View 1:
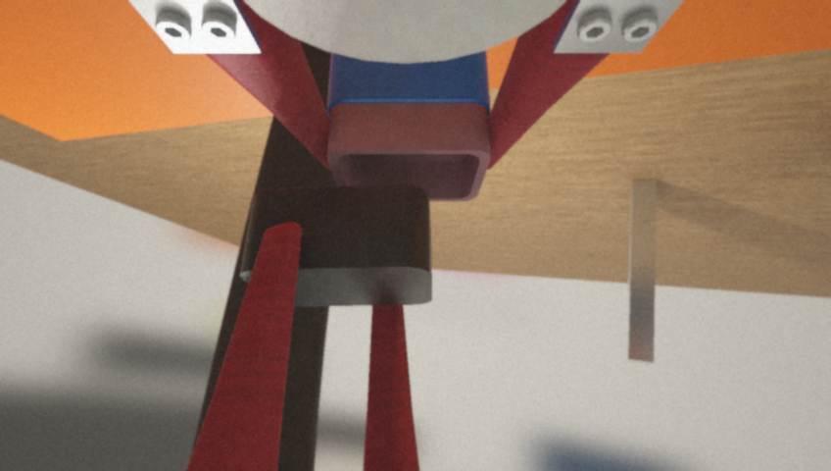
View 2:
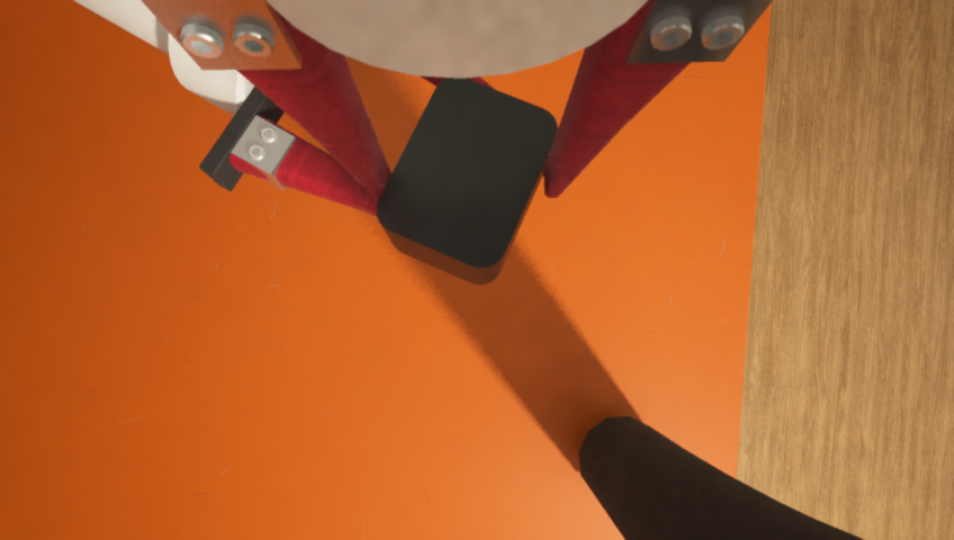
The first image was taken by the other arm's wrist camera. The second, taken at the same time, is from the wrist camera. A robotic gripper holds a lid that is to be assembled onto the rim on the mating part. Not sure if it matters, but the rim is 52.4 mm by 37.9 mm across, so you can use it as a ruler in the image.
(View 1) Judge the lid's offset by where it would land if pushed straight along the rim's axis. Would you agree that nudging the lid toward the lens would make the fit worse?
No
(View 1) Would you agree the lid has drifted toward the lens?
No
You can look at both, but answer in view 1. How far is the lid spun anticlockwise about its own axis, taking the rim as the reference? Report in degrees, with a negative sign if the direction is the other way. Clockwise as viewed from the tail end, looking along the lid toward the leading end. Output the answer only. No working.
4
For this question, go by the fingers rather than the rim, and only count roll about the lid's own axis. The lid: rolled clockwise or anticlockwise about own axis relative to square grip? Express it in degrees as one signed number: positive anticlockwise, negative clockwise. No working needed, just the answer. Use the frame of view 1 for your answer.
-25
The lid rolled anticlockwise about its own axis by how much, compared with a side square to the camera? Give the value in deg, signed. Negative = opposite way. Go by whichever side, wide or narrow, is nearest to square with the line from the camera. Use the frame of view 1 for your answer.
13
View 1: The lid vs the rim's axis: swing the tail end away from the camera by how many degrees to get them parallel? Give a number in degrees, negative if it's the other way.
4
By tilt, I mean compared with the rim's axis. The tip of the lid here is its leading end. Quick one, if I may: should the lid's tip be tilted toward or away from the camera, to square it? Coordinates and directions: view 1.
Toward
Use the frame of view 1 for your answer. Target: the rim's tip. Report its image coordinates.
(409, 178)
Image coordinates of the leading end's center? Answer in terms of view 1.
(349, 216)
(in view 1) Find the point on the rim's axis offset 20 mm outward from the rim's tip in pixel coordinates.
(408, 232)
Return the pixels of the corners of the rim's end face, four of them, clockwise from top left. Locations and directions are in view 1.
(323, 150), (493, 150), (475, 201), (342, 201)
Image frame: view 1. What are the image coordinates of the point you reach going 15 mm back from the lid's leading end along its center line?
(346, 257)
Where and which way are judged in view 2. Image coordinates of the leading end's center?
(469, 199)
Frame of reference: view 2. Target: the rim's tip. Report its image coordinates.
(483, 162)
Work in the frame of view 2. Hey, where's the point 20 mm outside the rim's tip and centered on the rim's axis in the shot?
(488, 138)
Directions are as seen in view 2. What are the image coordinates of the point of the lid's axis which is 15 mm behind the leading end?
(469, 182)
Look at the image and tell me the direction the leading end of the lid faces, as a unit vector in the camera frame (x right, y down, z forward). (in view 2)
[0.00, 0.21, 0.98]
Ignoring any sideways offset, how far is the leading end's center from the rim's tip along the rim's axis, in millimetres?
12.9 mm
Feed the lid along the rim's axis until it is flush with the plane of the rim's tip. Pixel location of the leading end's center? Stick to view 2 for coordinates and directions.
(467, 210)
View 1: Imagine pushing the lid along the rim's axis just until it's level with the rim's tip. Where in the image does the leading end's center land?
(351, 183)
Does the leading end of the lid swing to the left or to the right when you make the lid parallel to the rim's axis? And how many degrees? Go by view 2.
left, 4 deg
